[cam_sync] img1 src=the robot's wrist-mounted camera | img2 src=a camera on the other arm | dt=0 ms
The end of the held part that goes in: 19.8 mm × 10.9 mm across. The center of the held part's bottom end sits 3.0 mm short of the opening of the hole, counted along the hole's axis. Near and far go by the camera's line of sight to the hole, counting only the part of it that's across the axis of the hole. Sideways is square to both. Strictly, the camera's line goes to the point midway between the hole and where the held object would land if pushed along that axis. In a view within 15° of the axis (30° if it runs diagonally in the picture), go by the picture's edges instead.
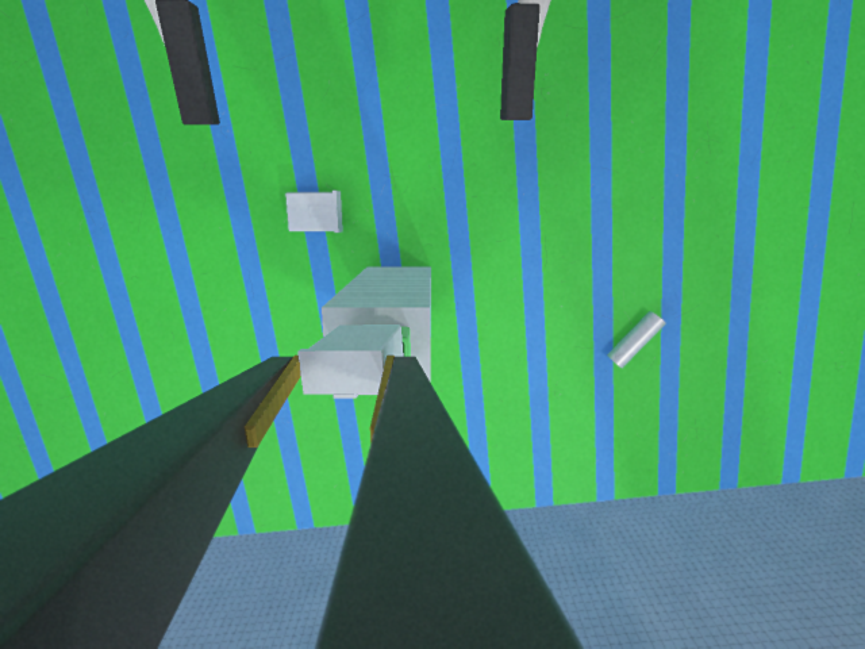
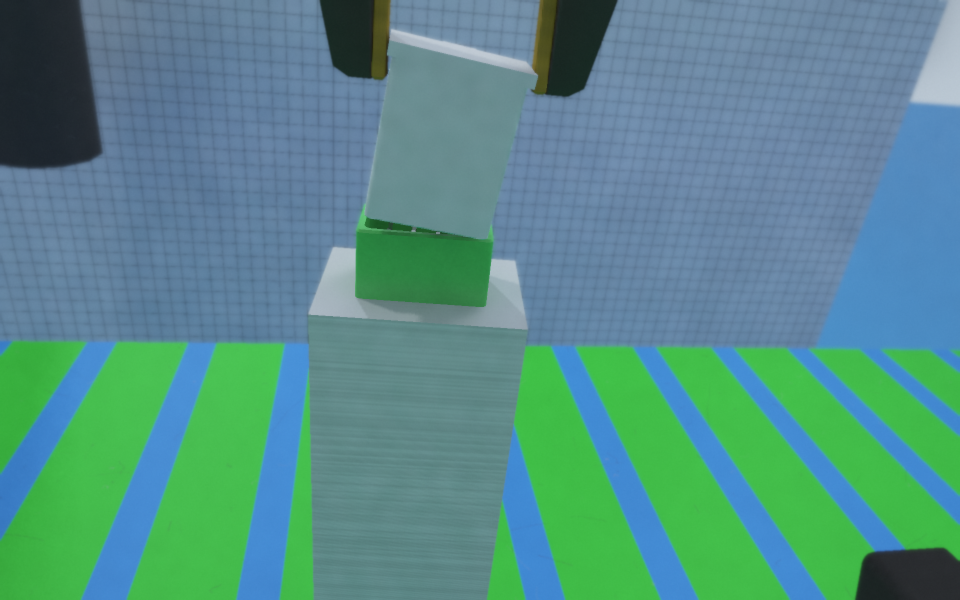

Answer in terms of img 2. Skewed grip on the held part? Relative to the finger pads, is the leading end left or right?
left
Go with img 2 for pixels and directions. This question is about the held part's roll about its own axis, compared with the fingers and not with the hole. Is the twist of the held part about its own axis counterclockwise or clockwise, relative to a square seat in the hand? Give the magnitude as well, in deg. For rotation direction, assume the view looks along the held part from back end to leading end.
3 degrees counterclockwise
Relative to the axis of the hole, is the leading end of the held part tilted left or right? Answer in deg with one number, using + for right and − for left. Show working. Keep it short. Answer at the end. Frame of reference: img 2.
Leading end at (425, 217)
20 mm back along its center line: (453, 94)
If it were straight, that would be at (434, 91)
The difference has a component of 18.9 px right
At about 6.69 px/mm, that's 18.9 / 6.69 = 2.8 mm
Its back end leans asin(2.8 / 20) = 8° that way, so its leading end points left
So: -8
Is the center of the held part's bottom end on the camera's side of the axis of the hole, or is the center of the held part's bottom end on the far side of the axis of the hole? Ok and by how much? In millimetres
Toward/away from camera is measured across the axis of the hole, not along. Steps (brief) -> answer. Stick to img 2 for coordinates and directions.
Img 2: leading end at (425, 217), hole at (426, 219)
Img 1: leading end at (370, 341), hole at (372, 358)
Let g be the gap along the axis, d the offset away from img 2's camera, and s the offset to the right in img 2
s ≈ -0.2 mm
In img 2 it looks 0.4 mm out along the axis: 0.93 g + 0.37 d = 0.4
In img 1 it looks -4.5 mm out along the axis: 0.35 g + 0.86 d + 0.37 s = -4.5
Solving: g = 3.0 mm, d = -6.3 mm
So: 6.3 mm to the camera's side
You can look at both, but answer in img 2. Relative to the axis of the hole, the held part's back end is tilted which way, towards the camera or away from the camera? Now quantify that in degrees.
0 degrees
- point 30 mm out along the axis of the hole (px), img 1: (356, 397)
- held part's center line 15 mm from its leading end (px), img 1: (355, 357)
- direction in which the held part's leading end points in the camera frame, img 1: [0.14, -0.26, 0.96]
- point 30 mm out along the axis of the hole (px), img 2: (439, 36)
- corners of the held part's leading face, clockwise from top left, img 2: (367, 193), (481, 216), (487, 241), (363, 217)
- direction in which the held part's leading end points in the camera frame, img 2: [-0.23, 0.86, 0.45]
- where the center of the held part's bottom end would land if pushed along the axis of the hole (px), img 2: (424, 233)
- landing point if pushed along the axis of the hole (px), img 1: (371, 339)
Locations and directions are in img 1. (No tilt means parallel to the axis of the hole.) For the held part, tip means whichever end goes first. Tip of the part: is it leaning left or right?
Right.
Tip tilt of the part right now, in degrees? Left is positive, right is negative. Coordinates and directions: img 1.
-7°
